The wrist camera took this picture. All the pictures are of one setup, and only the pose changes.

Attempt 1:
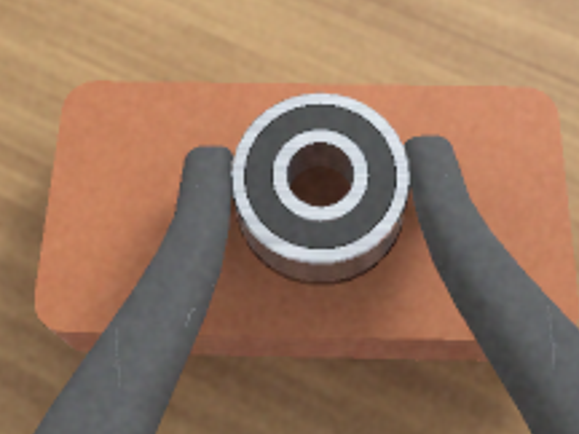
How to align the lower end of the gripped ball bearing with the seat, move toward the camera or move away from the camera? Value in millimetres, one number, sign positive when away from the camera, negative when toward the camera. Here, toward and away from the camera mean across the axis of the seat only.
0.0
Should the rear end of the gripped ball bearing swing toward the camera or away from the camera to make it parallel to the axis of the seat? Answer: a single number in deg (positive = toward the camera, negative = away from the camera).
0
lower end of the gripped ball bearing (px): (320, 196)
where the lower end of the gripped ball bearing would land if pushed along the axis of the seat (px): (320, 200)
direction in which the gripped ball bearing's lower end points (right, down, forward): [0.02, 0.47, 0.88]

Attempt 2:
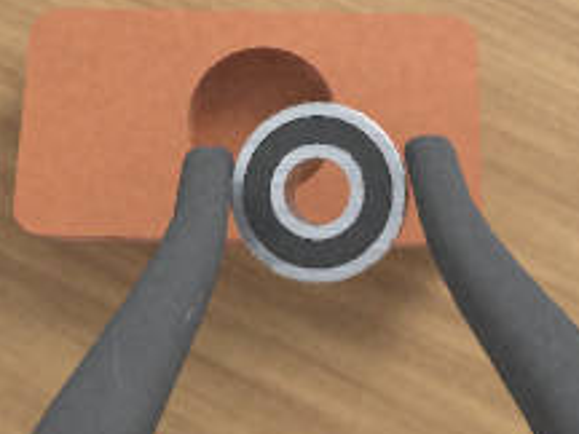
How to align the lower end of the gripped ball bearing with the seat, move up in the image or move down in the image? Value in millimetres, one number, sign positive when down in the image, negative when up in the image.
-15.0
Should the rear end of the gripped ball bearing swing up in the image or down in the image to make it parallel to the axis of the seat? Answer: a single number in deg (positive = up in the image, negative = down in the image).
5
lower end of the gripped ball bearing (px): (325, 193)
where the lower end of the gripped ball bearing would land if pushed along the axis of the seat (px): (323, 203)
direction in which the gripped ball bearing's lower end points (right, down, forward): [0.15, 0.19, 0.97]

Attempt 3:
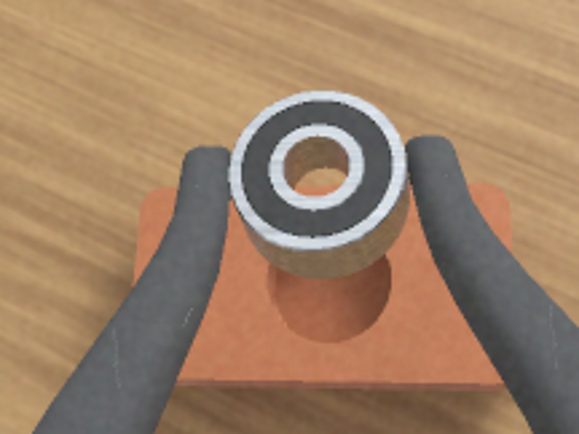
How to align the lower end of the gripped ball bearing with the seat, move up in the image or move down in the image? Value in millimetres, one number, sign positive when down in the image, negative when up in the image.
0.4
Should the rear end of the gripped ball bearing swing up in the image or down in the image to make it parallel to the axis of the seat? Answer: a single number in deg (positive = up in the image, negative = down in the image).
-11
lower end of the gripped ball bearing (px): (324, 197)
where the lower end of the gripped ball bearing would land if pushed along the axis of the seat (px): (359, 275)
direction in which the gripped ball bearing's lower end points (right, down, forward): [0.14, 0.58, 0.80]

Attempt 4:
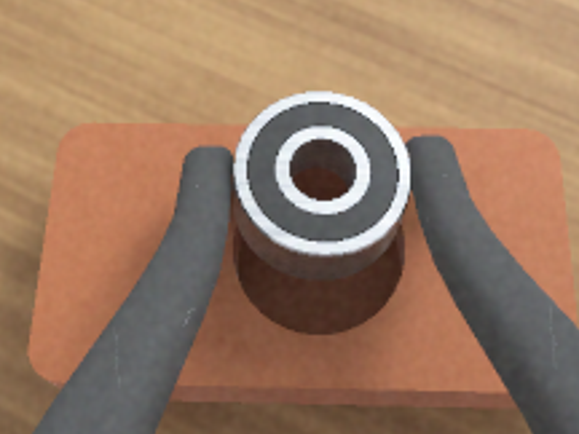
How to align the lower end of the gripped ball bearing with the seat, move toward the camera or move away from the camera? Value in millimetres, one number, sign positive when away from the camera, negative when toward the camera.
-6.8
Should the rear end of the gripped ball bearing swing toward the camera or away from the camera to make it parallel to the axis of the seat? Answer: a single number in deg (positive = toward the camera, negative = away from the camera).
5
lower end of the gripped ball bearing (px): (317, 197)
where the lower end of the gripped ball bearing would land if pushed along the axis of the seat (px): (317, 204)
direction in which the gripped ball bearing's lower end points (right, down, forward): [-0.06, 0.54, 0.84]

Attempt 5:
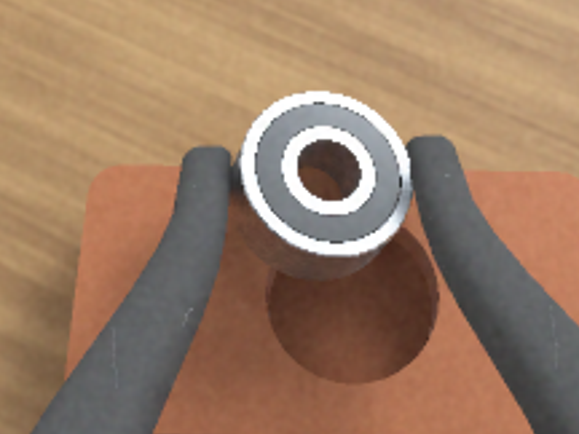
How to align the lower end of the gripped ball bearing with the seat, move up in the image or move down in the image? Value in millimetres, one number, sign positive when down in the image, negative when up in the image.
13.5
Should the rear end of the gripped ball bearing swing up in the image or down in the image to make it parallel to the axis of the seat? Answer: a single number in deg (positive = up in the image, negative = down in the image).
-6
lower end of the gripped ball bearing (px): (311, 197)
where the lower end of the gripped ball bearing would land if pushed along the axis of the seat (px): (311, 209)
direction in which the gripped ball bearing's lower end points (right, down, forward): [-0.24, 0.53, 0.81]

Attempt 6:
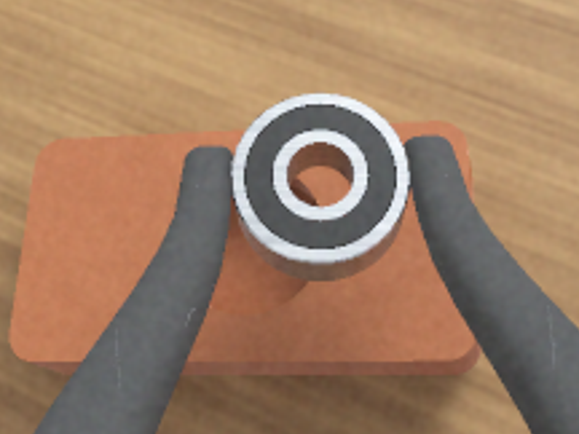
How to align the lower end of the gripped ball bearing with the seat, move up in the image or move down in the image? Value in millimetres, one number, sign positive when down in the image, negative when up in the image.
0.4
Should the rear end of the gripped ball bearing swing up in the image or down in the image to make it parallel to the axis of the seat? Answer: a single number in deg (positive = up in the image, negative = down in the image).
-1
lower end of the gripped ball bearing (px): (320, 196)
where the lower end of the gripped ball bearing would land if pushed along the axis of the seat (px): (340, 230)
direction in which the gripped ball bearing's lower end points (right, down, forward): [0.02, 0.47, 0.88]
